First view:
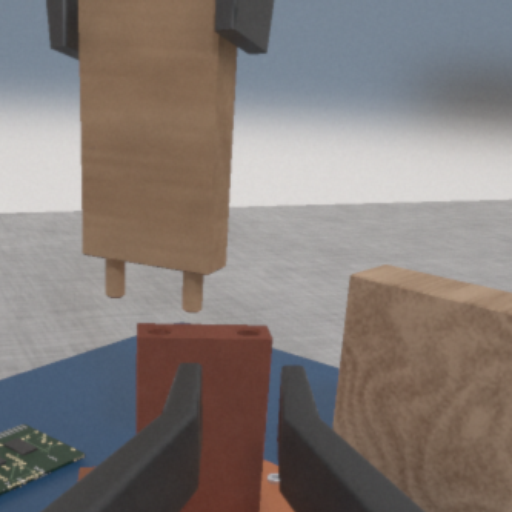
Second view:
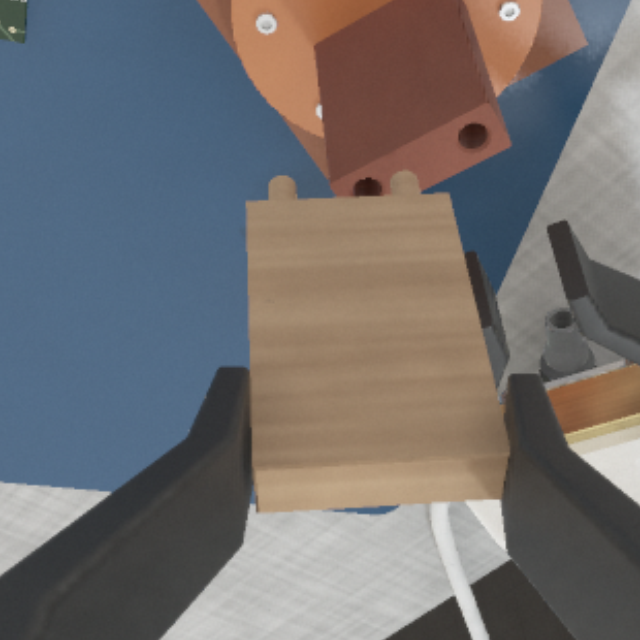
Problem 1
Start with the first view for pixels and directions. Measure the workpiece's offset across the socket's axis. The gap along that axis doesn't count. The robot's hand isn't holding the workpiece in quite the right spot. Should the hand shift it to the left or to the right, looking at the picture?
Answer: It should shift it to the right.
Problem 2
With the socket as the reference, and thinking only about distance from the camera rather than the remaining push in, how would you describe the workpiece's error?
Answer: Further from the camera than the target
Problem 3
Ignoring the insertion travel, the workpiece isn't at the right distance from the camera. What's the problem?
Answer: It's too far from the camera.
